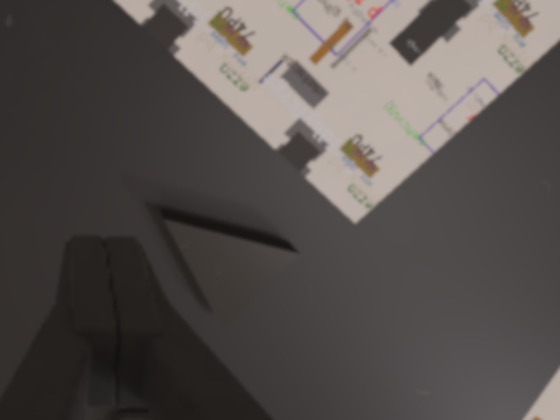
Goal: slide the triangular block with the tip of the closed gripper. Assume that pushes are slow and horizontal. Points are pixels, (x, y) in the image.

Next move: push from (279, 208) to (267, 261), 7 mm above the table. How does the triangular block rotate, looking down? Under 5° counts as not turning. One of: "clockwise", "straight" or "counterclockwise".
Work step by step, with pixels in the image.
In the image, it goes mostly down.
The center of mass is at (225, 262).
The push's line passes right of the center of mass.
Pushing down, right of the center of mass, turns it clockwise.
Answer: clockwise
